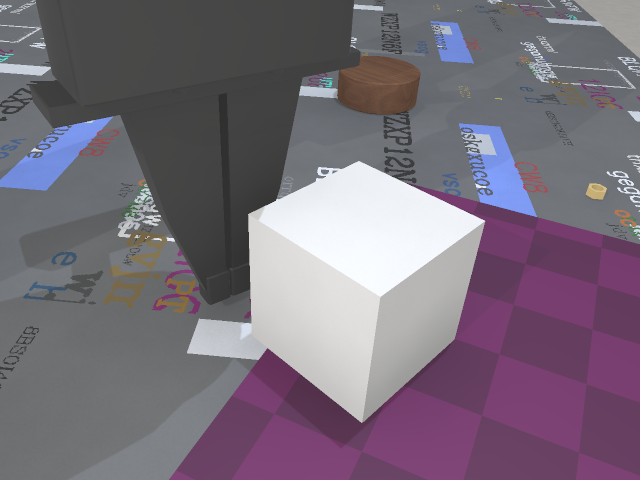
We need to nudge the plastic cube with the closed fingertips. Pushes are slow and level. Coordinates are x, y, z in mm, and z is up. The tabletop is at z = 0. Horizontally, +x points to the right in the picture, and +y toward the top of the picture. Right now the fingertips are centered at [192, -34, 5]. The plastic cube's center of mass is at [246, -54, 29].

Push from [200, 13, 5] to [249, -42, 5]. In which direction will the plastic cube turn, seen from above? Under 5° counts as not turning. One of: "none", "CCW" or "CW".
CW
